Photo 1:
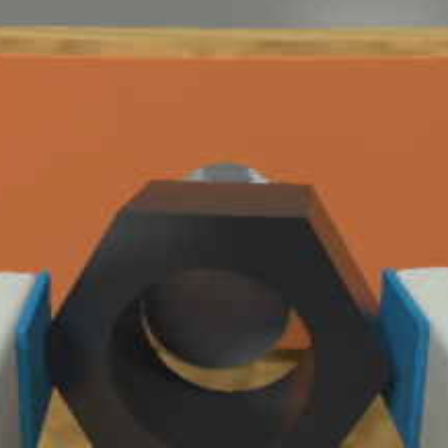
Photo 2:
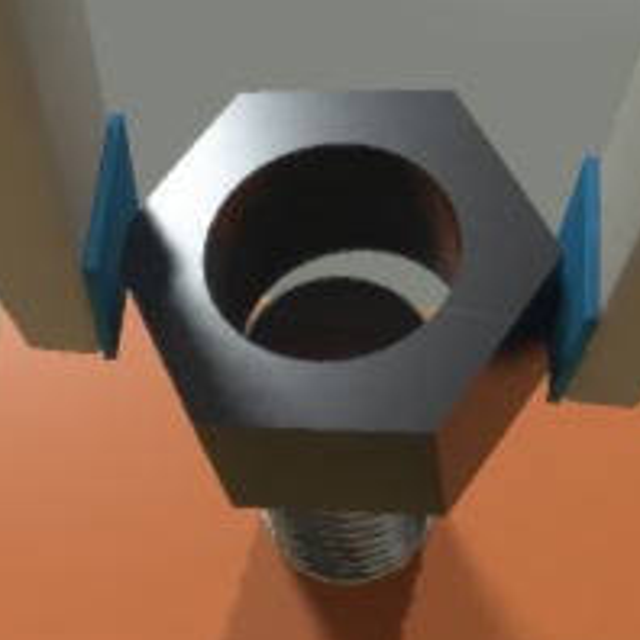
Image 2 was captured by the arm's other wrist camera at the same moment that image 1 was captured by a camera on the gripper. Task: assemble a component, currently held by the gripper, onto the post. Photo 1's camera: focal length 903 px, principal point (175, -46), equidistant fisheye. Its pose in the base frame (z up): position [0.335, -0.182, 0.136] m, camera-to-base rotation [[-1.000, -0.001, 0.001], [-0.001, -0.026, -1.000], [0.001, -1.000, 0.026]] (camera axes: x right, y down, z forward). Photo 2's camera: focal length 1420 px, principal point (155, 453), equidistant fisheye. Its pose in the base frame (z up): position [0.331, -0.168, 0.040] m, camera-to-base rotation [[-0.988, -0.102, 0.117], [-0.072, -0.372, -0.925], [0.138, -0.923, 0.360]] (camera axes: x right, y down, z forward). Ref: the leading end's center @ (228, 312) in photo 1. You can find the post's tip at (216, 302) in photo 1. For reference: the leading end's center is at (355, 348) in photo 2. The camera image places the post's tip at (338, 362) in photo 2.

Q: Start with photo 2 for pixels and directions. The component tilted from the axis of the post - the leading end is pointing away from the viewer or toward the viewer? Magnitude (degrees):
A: Toward, 3 deg
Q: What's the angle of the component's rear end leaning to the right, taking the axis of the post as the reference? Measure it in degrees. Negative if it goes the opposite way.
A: -5
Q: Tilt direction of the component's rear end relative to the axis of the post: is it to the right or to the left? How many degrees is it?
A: Left, 5 deg
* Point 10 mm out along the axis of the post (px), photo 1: (213, 333)
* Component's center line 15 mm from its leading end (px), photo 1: (212, 358)
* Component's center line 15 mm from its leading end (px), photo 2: (334, 260)
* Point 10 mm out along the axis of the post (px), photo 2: (334, 311)
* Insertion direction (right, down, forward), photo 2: [0.15, 0.38, 0.91]
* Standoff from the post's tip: 3 mm
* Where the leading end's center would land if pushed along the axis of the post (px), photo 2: (355, 363)
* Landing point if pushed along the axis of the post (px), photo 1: (229, 303)
